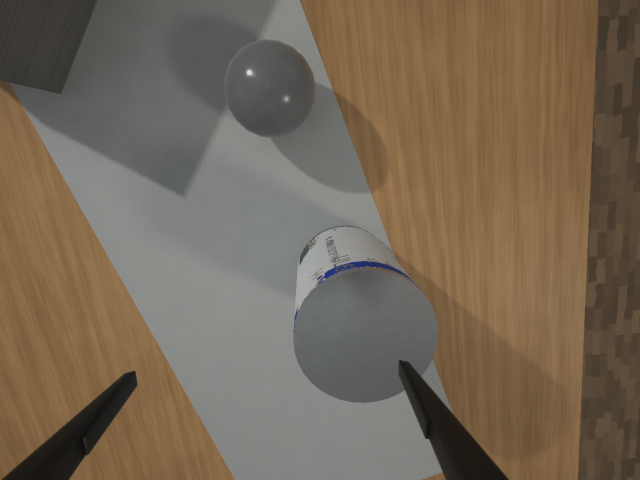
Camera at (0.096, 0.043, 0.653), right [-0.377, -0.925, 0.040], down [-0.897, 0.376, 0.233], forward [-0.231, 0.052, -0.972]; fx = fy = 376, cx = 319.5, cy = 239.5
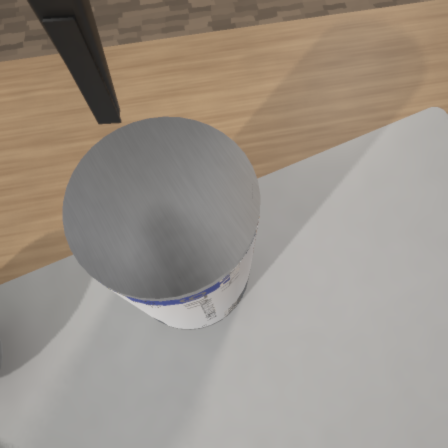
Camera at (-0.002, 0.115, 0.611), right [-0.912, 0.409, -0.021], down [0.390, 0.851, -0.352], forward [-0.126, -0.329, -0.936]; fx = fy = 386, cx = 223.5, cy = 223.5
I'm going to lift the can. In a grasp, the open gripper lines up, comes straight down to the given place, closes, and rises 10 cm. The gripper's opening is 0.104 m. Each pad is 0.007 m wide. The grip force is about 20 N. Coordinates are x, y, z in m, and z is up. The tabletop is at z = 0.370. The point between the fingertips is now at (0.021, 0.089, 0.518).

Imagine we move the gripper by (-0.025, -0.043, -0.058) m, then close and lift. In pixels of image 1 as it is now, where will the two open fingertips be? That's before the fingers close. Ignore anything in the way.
(273, 325) and (458, 318)

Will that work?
Yes
